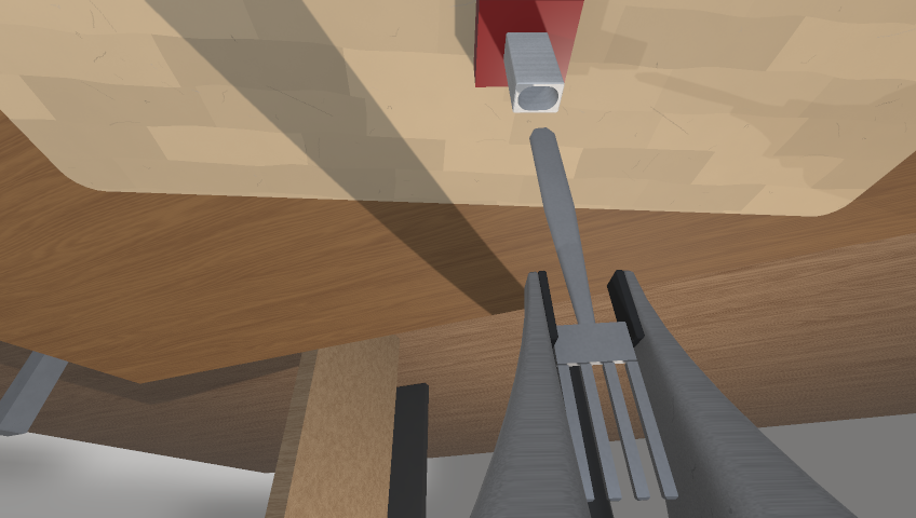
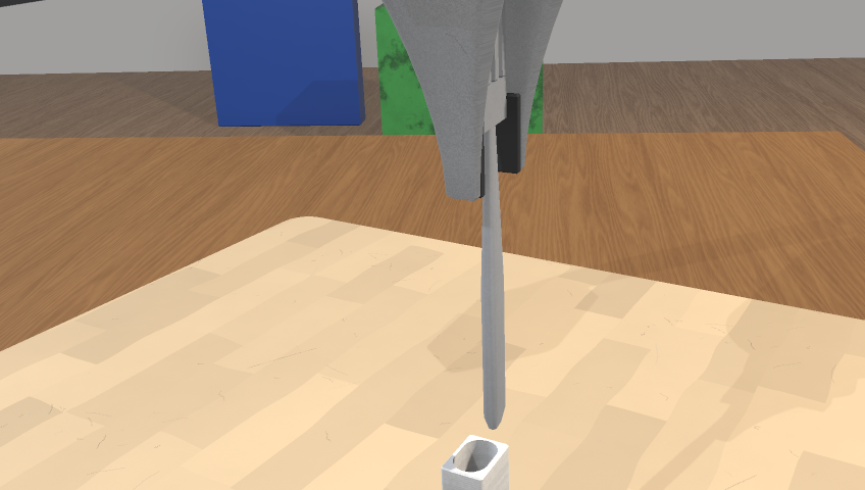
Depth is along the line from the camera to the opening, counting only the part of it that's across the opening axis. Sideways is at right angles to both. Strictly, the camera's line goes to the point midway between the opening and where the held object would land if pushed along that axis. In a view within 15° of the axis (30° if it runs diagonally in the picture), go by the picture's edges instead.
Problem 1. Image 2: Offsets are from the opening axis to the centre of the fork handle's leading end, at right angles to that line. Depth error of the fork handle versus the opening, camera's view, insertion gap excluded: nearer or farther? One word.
nearer

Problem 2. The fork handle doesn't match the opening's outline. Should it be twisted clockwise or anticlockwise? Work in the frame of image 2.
clockwise

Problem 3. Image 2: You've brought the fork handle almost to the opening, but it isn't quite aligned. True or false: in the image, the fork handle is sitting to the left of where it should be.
False

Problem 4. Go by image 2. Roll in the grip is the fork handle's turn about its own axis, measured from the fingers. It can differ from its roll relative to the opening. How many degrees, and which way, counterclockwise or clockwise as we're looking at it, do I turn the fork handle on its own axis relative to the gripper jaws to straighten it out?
6 degrees clockwise

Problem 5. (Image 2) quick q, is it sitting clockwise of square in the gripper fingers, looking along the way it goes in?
no

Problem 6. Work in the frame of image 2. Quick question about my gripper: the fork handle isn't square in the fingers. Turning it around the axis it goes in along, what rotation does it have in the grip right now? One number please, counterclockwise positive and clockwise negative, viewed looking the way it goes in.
6°
